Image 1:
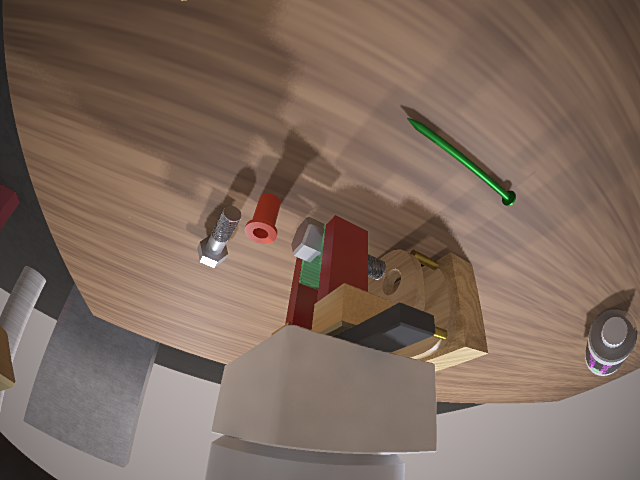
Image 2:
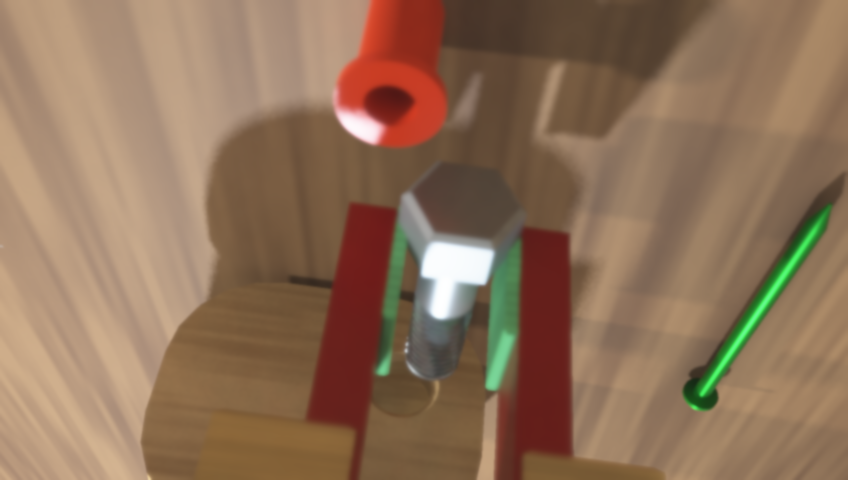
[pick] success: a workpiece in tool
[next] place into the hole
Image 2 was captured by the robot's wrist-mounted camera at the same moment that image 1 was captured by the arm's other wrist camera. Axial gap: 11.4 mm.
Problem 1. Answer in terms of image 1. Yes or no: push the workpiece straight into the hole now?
No. Shift the workpiece 3 mm down in the image and 4 mm away from the camera. Then slide it straight in.
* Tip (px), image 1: [380, 270]
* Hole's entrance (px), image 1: [391, 281]
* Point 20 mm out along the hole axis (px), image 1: [359, 268]
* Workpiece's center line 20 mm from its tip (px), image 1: [345, 255]
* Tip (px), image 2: [432, 357]
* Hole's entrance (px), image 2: [401, 383]
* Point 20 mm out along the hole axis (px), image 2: [411, 327]
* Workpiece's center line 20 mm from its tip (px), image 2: [445, 294]
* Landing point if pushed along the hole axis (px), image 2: [425, 388]
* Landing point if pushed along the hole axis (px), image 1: [397, 278]
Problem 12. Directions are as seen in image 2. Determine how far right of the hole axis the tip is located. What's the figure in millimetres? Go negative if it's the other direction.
5
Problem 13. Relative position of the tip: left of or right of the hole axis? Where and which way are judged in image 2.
Right
